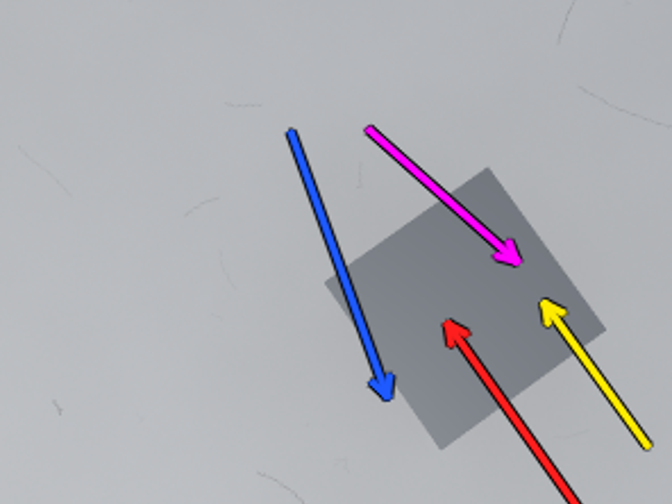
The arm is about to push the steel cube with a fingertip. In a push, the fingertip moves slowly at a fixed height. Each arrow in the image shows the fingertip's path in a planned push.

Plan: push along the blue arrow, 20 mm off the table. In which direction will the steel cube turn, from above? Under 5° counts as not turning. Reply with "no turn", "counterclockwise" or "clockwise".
counterclockwise
